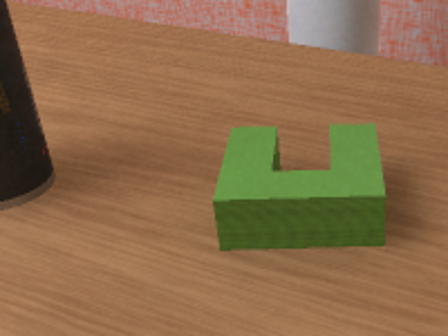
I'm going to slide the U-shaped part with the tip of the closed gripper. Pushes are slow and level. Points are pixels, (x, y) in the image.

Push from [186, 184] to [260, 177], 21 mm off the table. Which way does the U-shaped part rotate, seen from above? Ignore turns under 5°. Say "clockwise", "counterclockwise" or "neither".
neither

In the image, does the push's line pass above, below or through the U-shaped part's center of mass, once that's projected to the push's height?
Through it
